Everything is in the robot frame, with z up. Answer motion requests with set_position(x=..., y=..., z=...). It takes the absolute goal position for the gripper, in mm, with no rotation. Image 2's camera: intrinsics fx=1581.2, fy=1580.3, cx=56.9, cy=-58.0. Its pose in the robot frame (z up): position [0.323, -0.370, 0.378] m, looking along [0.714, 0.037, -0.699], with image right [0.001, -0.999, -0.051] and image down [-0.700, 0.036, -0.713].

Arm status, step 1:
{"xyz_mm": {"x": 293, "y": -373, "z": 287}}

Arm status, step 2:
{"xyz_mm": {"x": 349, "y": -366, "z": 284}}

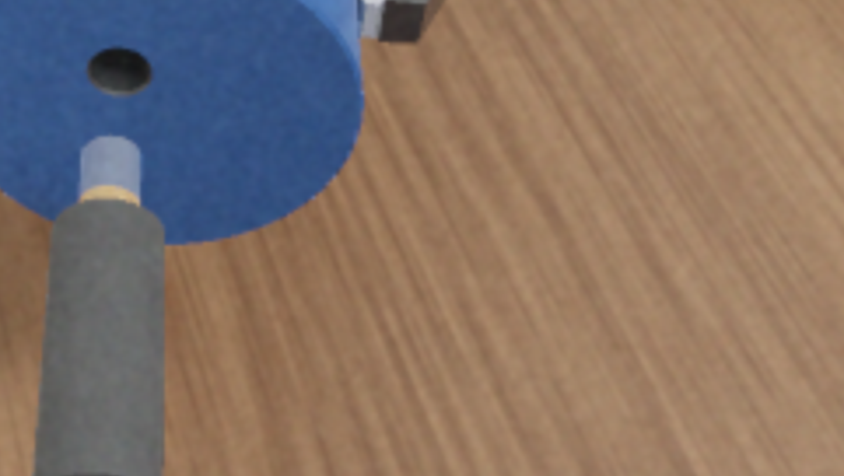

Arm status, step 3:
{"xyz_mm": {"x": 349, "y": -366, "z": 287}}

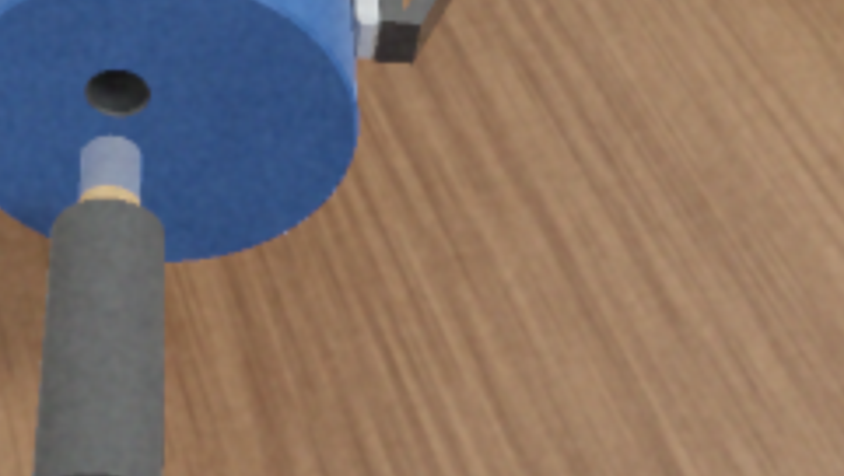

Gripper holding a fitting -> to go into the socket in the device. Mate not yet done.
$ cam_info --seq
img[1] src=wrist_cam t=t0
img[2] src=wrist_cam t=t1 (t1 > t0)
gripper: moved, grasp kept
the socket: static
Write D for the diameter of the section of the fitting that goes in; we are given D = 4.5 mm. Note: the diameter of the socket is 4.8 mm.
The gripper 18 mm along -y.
set_position(x=349, y=-384, z=287)
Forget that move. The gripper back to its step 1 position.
set_position(x=293, y=-373, z=287)
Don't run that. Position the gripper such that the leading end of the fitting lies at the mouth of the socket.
set_position(x=357, y=-367, z=285)
